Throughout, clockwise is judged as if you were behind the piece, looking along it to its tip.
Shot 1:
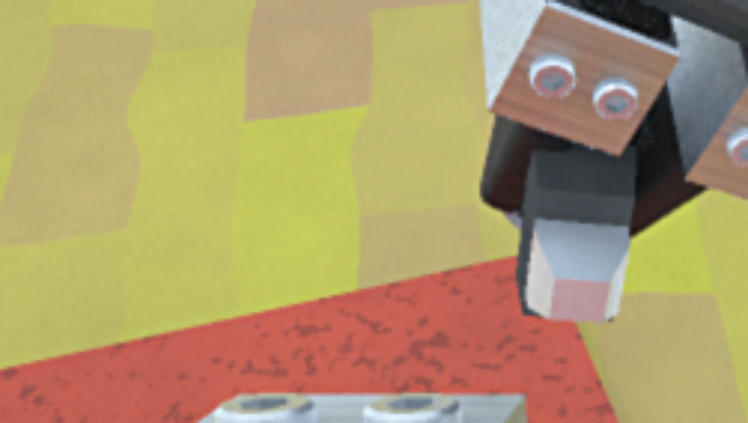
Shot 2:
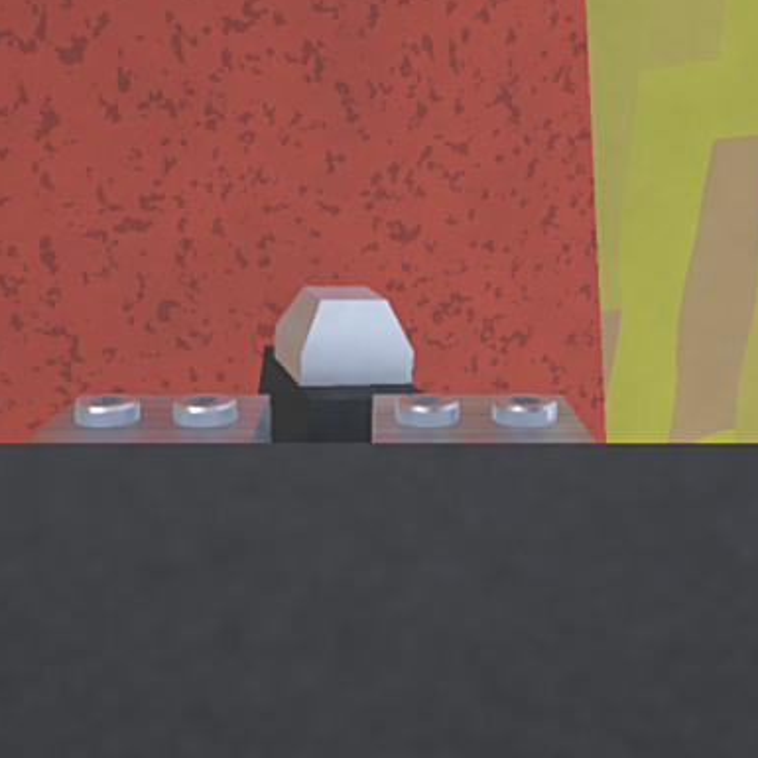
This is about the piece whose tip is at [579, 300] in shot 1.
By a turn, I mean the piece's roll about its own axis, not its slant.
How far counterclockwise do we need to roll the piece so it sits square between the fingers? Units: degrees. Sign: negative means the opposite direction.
18

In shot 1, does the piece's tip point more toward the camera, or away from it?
Toward
